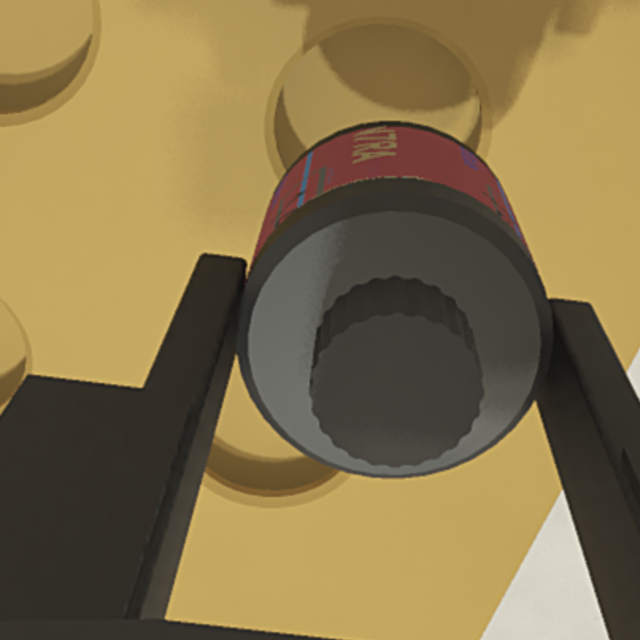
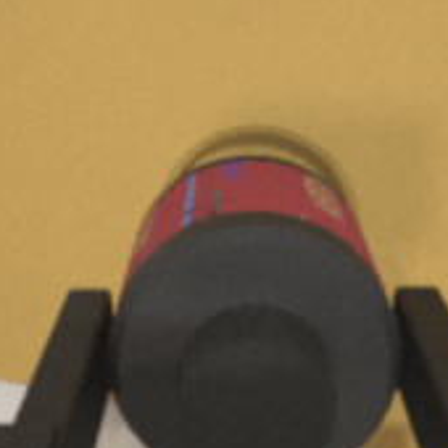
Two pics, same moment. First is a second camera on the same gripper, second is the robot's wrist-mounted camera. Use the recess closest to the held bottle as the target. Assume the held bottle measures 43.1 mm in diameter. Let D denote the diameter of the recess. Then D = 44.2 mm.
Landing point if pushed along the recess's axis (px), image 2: (257, 218)
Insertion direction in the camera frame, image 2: [0.07, -0.29, 0.96]

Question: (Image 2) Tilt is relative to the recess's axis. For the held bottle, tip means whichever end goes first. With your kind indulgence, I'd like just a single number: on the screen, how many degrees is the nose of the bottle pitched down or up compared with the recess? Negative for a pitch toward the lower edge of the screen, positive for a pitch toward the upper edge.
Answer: +6°

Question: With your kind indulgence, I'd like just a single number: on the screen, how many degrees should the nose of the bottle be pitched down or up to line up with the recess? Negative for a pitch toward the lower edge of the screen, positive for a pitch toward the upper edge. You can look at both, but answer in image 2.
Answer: -6°
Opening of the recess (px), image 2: (256, 229)
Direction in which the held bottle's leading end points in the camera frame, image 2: [0.01, -0.39, 0.92]

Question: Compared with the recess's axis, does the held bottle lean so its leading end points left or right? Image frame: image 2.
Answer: Left

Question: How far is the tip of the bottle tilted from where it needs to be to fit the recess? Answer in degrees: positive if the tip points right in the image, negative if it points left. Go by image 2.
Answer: -3°

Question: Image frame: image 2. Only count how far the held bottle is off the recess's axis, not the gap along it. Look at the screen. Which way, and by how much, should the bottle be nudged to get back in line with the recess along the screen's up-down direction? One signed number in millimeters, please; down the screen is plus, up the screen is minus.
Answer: +3 mm
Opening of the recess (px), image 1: (378, 131)
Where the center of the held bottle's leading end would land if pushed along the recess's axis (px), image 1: (375, 143)
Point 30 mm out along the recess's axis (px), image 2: (251, 260)
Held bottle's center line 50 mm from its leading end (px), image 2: (255, 394)
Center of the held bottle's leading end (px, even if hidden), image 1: (388, 241)
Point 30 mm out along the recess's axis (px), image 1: (386, 189)
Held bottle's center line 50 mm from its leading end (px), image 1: (395, 373)
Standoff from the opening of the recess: 46 mm
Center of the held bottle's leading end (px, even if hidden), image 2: (249, 266)
